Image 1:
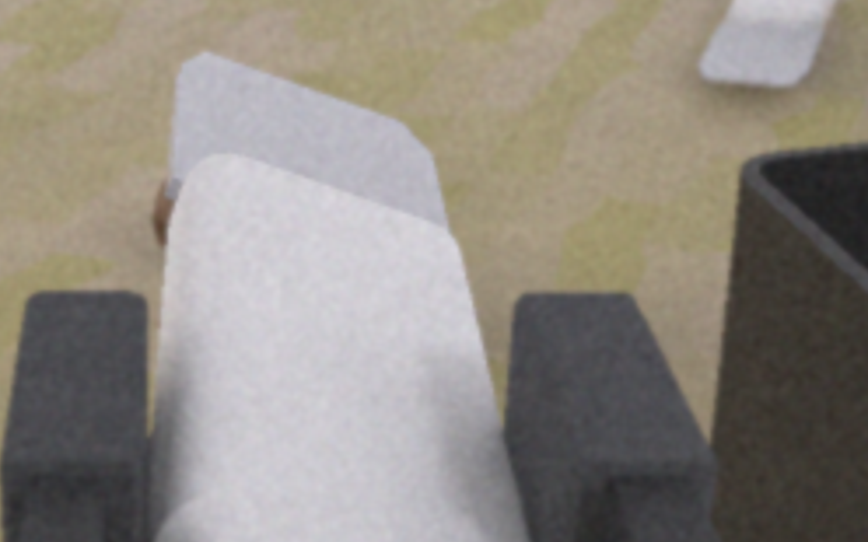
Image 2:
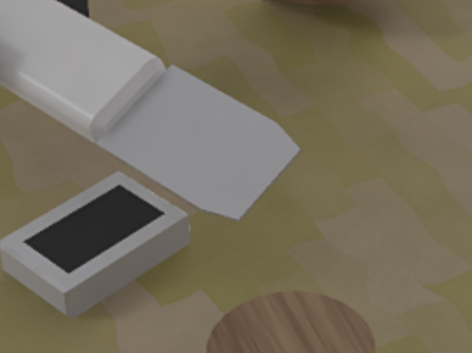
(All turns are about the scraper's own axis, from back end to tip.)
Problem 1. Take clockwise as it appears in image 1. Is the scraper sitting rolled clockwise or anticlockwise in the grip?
Clockwise
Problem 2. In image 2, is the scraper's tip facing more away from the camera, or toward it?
Toward
